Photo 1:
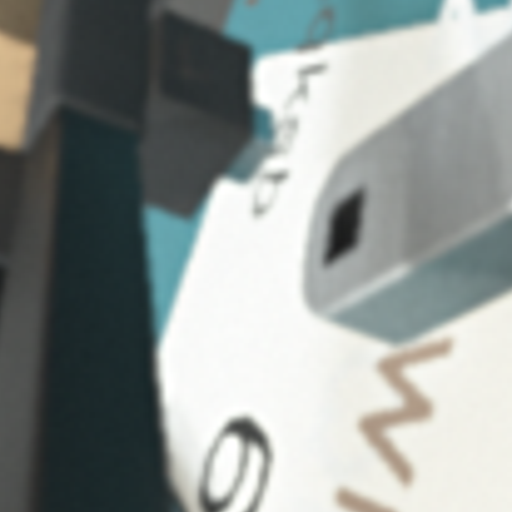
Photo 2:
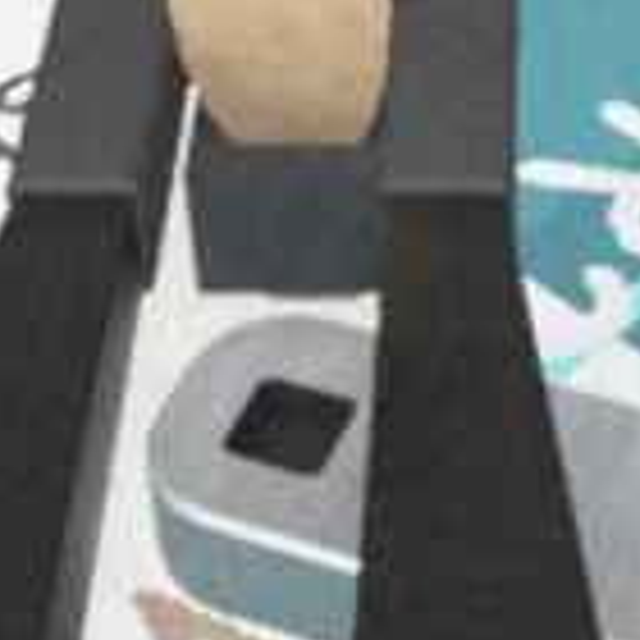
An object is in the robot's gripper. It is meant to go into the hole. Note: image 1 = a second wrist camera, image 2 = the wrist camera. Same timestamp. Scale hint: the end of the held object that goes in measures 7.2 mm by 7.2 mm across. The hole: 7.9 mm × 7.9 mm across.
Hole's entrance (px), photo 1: (344, 226)
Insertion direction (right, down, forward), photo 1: [0.88, 0.38, 0.28]
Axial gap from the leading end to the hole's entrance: 12 mm

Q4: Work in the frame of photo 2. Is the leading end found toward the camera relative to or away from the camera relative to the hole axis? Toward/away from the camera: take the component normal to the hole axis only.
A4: Away

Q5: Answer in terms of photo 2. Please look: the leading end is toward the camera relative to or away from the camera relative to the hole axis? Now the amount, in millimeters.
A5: Away, 4 mm
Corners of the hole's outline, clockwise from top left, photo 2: (265, 373), (360, 401), (316, 478), (219, 448)
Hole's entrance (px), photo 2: (290, 424)
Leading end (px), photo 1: (260, 148)

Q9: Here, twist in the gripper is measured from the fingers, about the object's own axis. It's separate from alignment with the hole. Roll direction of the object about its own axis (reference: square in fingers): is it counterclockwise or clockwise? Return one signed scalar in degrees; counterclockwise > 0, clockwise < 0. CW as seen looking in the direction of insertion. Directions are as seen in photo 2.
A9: 0
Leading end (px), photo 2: (315, 268)

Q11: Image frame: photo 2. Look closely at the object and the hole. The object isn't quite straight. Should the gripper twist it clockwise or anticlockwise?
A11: clockwise

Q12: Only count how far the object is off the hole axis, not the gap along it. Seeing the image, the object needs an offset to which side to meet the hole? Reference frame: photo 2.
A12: The left
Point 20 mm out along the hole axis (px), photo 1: (187, 164)
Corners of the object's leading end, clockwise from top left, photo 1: (275, 106), (277, 149), (245, 191), (244, 148)
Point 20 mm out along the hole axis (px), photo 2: (272, 233)
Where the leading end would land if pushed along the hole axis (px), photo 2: (324, 378)

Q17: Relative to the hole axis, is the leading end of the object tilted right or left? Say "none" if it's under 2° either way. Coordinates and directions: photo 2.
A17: none
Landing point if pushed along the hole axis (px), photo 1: (351, 185)
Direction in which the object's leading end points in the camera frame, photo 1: [0.88, 0.38, 0.28]

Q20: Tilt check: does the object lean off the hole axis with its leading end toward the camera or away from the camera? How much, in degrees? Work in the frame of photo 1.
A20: 0°

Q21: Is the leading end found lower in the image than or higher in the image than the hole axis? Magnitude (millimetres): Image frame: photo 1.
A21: Higher, 5 mm

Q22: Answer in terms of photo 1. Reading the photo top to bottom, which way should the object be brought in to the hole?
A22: Toward the bottom
